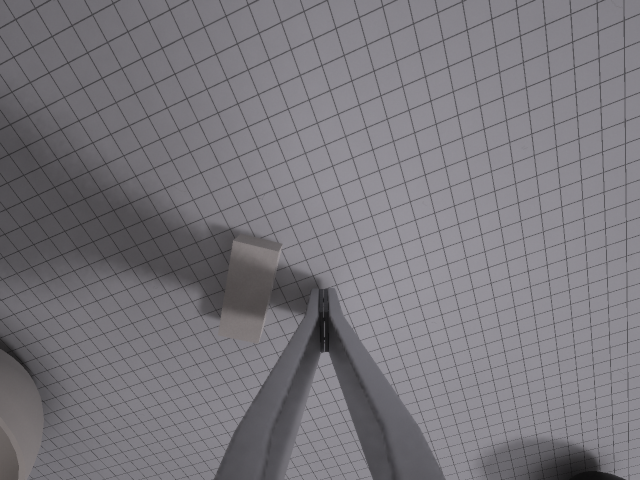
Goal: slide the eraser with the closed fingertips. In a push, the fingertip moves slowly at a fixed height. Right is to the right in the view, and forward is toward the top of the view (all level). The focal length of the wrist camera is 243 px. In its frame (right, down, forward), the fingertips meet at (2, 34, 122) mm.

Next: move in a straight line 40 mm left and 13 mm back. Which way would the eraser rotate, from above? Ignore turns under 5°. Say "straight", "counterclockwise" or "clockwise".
clockwise
